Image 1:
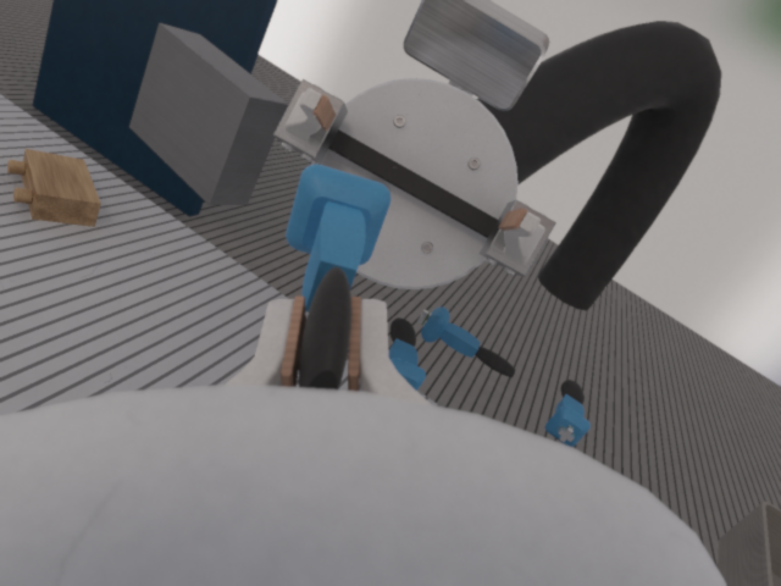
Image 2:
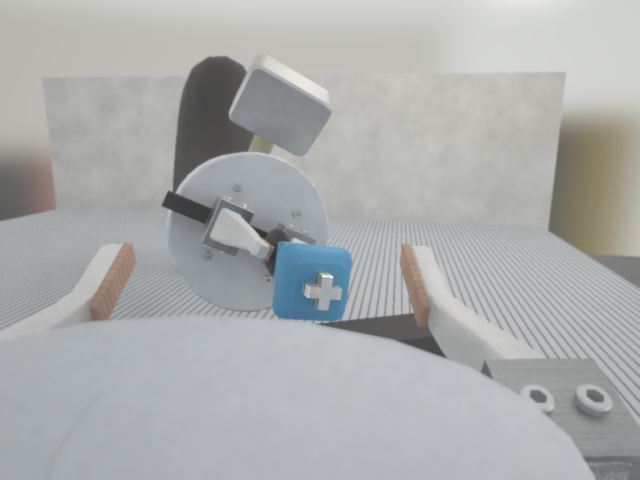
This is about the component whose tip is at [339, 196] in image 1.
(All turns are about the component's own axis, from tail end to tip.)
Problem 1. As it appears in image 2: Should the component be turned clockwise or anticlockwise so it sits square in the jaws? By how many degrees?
17° clockwise

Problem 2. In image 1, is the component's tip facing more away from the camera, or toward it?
Away

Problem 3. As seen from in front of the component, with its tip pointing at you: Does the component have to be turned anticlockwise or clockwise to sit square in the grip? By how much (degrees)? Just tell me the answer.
17° clockwise
